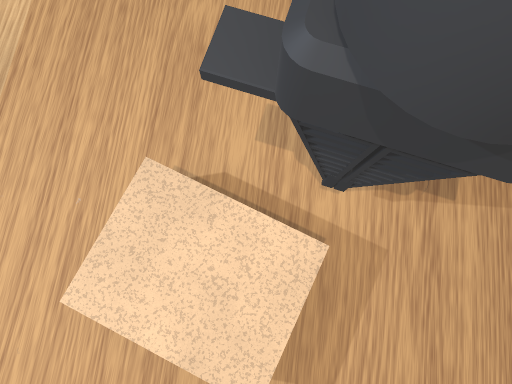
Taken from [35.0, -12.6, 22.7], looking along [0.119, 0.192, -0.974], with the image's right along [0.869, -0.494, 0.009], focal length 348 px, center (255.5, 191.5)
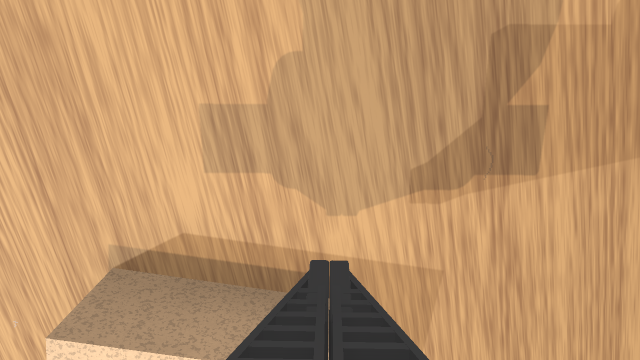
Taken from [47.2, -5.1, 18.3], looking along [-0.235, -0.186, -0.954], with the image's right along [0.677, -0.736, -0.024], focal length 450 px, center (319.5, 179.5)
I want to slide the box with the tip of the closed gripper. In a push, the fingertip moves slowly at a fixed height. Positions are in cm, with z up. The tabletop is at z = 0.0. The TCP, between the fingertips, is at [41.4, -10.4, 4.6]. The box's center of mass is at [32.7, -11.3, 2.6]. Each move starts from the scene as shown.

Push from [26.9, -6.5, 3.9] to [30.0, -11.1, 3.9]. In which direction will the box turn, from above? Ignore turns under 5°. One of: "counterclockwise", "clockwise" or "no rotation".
counterclockwise

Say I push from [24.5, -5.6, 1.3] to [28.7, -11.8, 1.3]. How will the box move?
It slides, and turns counterclockwise by about 25° (seen from above).

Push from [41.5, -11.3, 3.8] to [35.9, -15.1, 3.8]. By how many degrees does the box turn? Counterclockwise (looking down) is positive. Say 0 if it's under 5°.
-28

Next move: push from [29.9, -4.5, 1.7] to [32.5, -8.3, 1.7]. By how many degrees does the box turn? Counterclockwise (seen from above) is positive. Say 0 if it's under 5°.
-8

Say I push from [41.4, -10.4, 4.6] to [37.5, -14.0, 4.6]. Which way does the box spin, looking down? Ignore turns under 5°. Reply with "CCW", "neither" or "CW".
CW

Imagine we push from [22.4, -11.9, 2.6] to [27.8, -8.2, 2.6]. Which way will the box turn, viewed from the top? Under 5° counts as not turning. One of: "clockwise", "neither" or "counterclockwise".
clockwise
